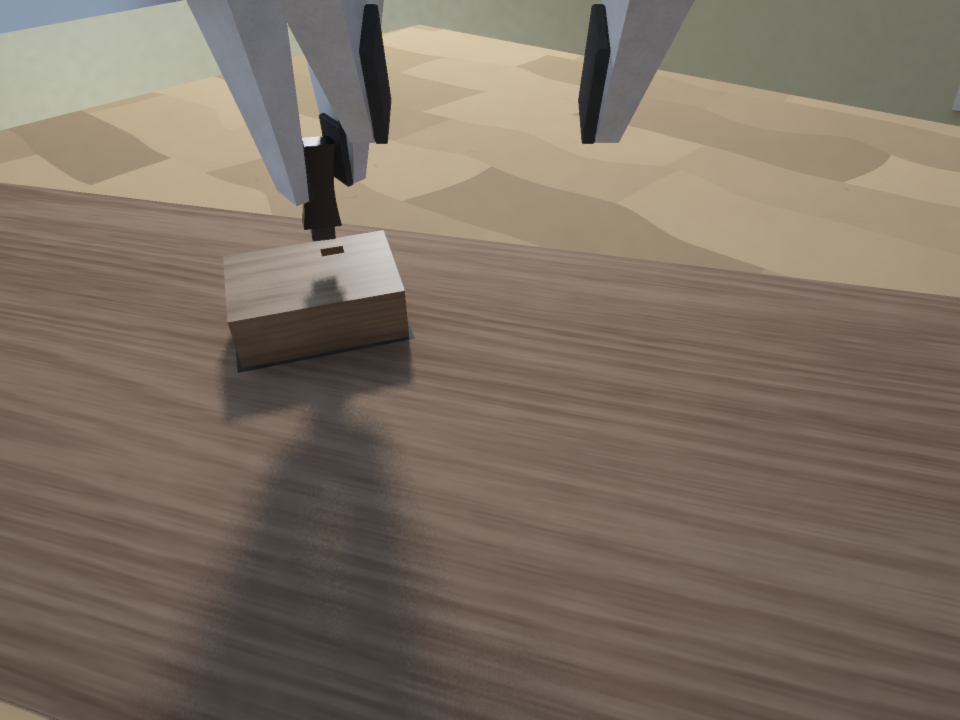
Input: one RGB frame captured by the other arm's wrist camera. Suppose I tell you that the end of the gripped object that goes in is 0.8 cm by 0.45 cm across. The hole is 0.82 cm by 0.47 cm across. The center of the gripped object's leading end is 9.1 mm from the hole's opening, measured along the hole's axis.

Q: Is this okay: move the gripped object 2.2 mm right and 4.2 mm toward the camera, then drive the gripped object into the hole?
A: Not yet. That move goes the wrong way. Swing the gripped object's back end 4 degrees left, pivoting on its tip. Shift the gripped object 2.2 mm right and 4.2 mm away from the camera. Then push it straight in.
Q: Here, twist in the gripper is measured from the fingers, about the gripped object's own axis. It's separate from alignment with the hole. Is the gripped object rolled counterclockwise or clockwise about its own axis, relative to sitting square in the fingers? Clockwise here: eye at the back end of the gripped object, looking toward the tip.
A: Clockwise
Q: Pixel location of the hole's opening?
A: [332, 251]
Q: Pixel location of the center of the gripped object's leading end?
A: [323, 236]
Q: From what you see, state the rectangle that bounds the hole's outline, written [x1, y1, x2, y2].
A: [320, 245, 344, 256]
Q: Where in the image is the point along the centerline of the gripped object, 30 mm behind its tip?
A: [314, 157]
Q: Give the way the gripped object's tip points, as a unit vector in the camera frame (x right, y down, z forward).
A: [-0.06, 0.73, 0.68]
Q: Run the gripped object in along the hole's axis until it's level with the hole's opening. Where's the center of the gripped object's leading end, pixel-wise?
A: [327, 258]
